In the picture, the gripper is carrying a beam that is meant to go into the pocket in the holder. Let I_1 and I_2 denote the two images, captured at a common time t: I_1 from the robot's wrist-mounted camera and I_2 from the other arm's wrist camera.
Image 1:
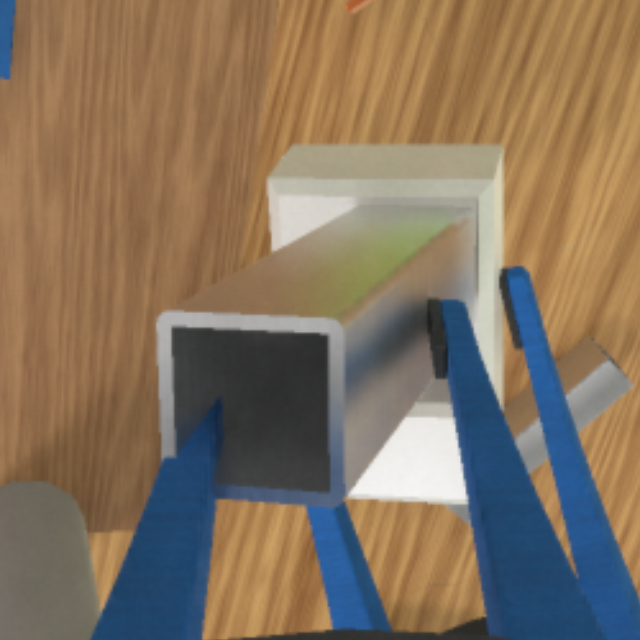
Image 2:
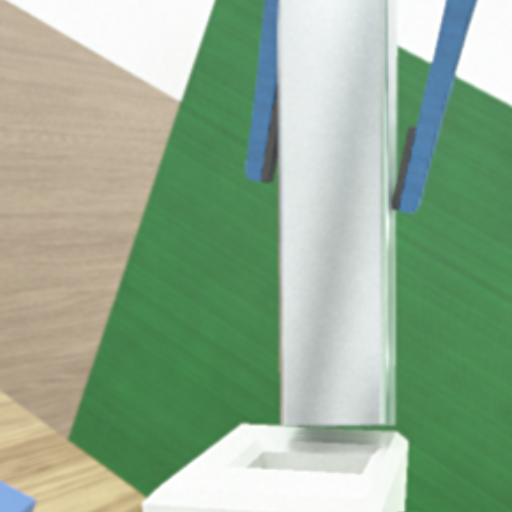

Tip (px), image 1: (413, 267)
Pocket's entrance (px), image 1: (397, 350)
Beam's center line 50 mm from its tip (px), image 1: (337, 333)
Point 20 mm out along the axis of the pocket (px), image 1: (379, 402)
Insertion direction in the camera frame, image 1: [0.20, -0.41, 0.89]
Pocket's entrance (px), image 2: (307, 455)
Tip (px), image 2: (339, 425)
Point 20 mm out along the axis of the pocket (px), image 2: (310, 343)
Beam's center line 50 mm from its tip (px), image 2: (339, 157)
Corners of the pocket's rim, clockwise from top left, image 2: (237, 465), (263, 441), (372, 447), (358, 472)
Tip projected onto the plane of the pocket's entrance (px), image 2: (339, 439)
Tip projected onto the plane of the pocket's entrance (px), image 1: (415, 261)
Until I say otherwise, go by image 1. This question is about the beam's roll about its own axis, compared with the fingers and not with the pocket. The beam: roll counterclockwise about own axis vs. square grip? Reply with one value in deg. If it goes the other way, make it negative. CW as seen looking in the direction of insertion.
-1
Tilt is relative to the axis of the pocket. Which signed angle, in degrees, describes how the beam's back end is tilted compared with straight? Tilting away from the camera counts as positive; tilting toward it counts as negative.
-9°
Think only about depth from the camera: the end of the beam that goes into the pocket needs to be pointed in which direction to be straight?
Toward the camera
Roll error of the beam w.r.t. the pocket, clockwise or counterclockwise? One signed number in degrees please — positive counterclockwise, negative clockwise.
0
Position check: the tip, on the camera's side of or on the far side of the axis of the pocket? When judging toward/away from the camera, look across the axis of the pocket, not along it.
Camera's side
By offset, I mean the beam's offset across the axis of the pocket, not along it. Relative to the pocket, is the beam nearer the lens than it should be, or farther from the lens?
Nearer
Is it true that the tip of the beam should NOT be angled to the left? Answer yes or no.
no
